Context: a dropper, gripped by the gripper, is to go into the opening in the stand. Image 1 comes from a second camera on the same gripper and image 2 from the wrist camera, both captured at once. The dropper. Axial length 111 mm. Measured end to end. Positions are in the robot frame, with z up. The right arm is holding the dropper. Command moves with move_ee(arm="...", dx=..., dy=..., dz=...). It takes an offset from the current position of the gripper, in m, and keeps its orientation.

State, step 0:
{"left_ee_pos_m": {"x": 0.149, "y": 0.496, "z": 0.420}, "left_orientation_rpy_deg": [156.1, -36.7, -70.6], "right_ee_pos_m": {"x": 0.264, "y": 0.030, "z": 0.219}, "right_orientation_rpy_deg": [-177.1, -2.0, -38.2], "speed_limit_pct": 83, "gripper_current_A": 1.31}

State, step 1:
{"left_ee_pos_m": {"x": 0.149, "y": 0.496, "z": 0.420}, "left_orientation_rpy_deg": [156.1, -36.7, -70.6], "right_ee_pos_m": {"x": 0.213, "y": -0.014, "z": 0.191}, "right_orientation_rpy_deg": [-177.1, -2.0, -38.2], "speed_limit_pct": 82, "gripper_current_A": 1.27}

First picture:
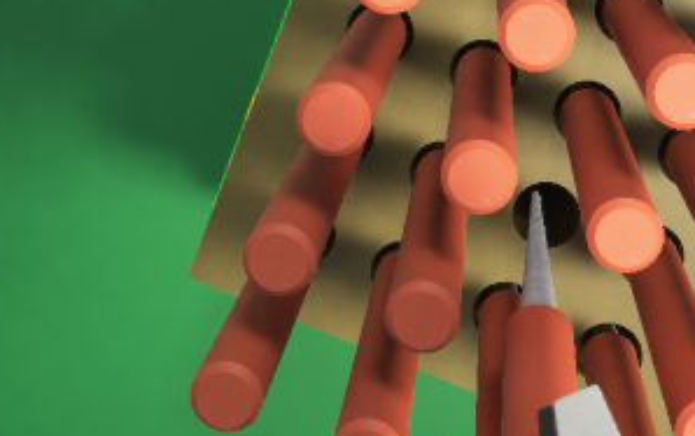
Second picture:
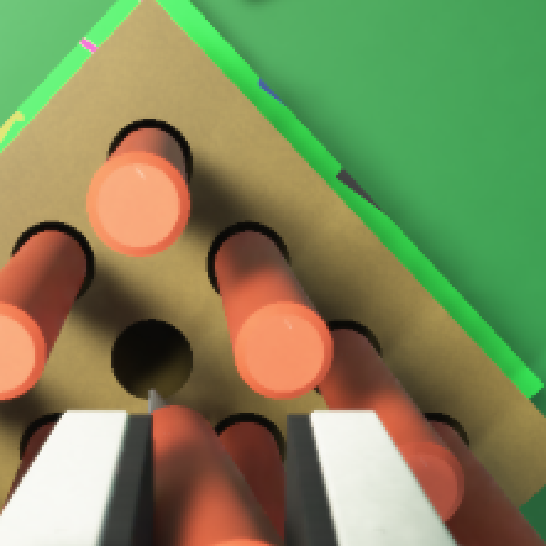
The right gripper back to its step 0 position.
move_ee(arm="right", dx=0.051, dy=0.044, dz=0.028)
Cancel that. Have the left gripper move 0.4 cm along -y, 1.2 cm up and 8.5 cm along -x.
move_ee(arm="left", dx=-0.085, dy=-0.004, dz=0.012)
